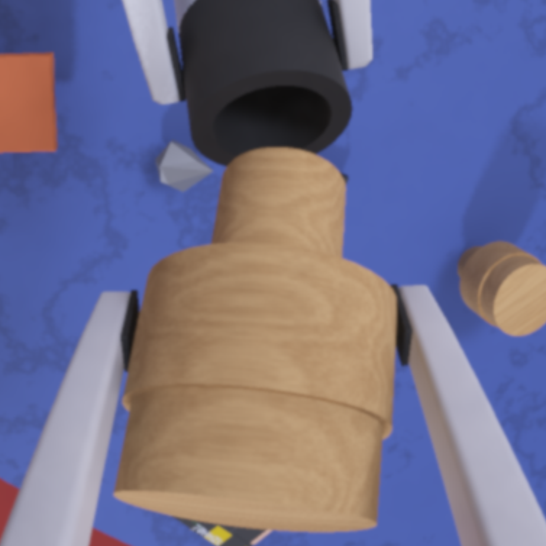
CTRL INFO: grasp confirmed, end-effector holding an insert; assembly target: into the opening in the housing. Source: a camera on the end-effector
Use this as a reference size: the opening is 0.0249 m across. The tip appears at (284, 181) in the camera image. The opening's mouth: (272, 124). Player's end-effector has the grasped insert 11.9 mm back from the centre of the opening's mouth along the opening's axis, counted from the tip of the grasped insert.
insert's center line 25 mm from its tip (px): (271, 296)
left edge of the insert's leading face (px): (226, 180)
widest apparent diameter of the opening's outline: 121 px
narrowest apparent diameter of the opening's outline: 70 px
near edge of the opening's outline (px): (264, 87)
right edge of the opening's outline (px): (331, 111)
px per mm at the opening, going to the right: 4.9
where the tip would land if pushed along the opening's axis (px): (273, 133)
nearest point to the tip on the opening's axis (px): (282, 172)
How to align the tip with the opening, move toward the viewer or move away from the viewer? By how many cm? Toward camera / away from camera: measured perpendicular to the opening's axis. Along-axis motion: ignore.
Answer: 0.34 cm toward
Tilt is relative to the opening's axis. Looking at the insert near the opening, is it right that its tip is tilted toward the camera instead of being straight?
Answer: No
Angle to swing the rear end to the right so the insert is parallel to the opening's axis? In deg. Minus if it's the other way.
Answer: +15.2
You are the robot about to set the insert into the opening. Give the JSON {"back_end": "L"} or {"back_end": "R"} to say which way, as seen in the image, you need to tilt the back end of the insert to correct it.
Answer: {"back_end": "R"}
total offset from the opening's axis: 0.34 cm
